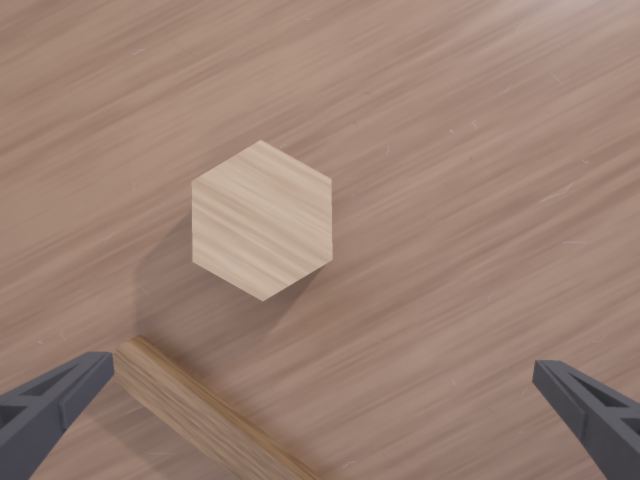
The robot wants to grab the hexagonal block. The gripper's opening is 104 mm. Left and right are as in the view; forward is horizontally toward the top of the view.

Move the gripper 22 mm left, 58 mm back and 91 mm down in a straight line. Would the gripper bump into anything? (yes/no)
no
